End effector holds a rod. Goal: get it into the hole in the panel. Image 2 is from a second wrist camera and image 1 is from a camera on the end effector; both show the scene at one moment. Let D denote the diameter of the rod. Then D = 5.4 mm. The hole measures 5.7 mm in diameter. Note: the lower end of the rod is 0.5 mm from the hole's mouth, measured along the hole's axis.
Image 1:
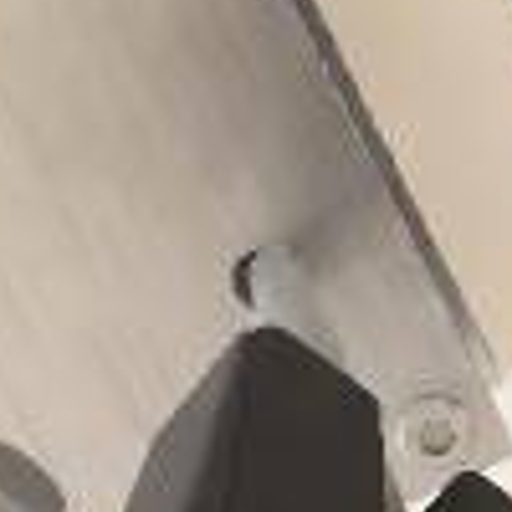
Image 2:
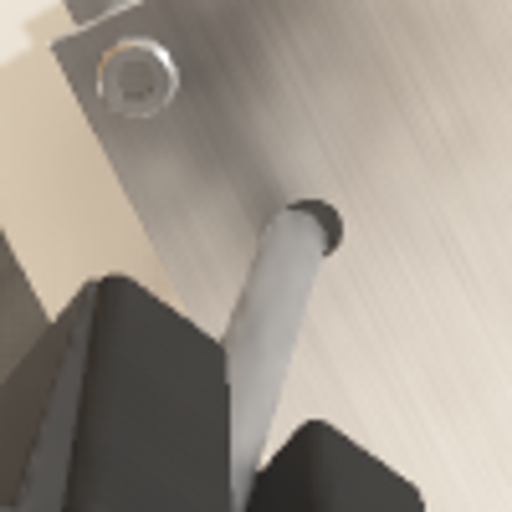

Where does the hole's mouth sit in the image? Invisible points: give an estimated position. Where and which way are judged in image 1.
(263, 280)
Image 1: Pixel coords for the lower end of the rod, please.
(279, 274)
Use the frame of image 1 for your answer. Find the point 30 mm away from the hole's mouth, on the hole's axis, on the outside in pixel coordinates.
(246, 401)
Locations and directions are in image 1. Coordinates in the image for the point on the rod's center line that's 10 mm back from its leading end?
(292, 311)
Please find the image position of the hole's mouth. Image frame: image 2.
(310, 230)
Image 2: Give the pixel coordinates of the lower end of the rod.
(294, 239)
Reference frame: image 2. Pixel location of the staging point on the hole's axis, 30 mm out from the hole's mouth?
(328, 352)
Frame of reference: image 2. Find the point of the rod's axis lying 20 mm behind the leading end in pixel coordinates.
(268, 315)
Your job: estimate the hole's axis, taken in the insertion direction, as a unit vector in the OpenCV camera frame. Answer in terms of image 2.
[-0.01, -0.17, 0.99]
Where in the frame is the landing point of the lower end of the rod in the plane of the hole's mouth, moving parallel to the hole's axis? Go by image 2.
(294, 237)
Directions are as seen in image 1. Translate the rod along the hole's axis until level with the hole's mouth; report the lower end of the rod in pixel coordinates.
(279, 273)
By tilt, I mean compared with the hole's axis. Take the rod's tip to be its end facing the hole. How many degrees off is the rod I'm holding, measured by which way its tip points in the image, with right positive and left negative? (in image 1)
-8°
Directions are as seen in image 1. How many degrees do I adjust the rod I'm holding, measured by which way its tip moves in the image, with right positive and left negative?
8°
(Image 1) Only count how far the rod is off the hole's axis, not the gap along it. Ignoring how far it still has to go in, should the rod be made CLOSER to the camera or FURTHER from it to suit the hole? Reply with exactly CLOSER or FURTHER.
FURTHER
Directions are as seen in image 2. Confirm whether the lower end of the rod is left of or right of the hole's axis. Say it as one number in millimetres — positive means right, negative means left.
-1.5
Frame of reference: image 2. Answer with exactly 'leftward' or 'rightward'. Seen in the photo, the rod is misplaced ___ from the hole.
leftward
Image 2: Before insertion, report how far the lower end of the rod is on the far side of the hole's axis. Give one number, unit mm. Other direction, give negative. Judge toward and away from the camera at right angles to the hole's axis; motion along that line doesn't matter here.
+0.5
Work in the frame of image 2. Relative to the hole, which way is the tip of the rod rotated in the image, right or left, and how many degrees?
Right, 8 degrees
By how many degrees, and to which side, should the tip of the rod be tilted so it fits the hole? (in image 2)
8° to the left
